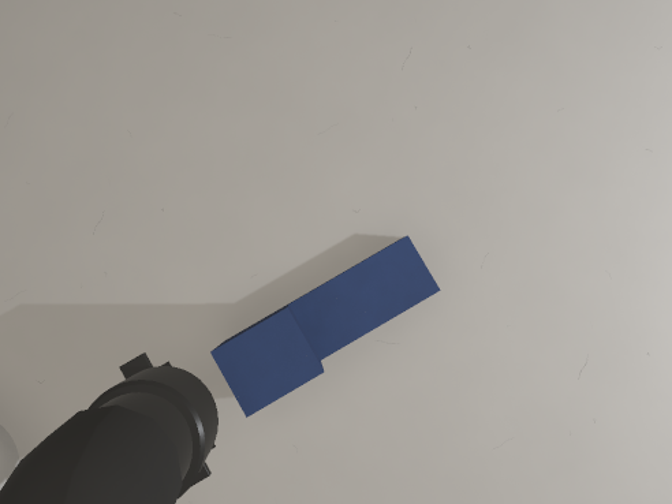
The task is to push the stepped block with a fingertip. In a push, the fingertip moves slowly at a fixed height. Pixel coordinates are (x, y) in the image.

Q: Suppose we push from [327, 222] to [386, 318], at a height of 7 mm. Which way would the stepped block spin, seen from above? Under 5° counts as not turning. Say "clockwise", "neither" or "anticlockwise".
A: clockwise
